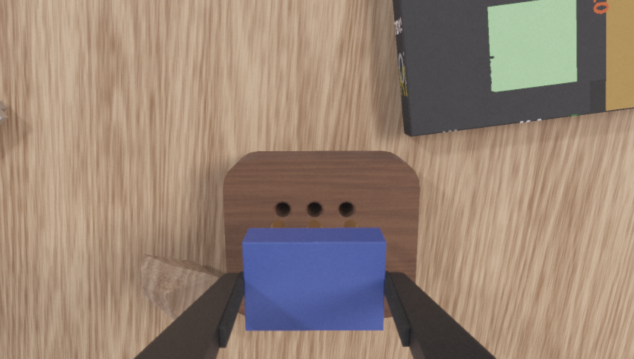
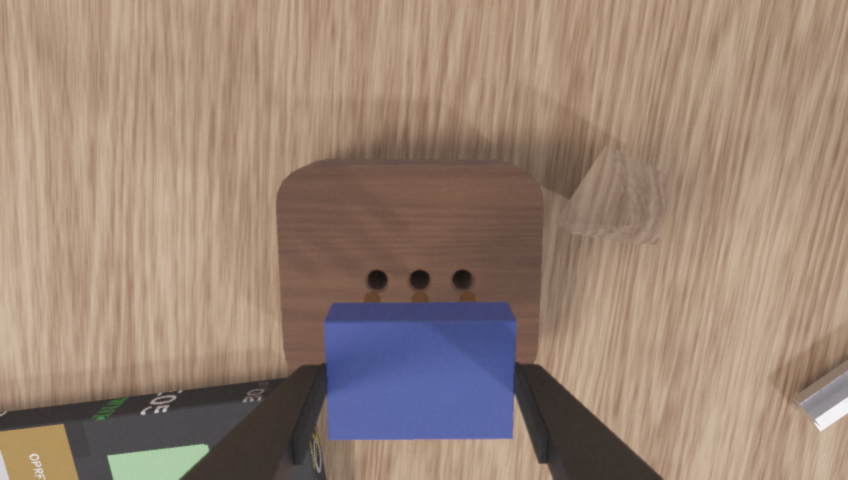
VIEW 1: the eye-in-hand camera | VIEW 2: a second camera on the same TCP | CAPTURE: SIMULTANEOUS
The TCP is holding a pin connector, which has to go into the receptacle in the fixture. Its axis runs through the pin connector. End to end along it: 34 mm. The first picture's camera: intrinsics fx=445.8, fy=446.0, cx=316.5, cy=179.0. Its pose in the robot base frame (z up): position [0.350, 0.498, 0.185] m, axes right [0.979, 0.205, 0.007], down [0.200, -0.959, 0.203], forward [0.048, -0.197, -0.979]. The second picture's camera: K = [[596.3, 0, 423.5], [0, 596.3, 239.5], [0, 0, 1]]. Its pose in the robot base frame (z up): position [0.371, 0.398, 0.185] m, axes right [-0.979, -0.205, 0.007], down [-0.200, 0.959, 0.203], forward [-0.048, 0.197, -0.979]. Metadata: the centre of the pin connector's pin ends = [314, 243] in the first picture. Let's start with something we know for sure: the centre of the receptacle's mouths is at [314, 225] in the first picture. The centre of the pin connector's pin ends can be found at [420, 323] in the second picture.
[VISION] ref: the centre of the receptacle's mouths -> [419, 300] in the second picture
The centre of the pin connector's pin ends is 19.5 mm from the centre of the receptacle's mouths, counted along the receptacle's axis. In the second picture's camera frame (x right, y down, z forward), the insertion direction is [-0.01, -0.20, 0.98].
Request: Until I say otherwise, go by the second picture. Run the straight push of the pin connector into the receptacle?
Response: Yes. It's lined up and straight, so push it straight in.
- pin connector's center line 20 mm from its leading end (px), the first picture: [314, 267]
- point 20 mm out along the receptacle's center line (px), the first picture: [314, 243]
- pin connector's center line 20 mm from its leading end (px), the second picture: [420, 354]
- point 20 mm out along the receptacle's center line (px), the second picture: [420, 325]
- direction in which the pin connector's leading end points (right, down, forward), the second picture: [-0.01, -0.20, 0.98]
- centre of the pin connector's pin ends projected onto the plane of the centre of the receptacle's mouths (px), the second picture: [420, 300]
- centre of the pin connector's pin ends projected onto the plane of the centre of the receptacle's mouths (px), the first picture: [314, 226]
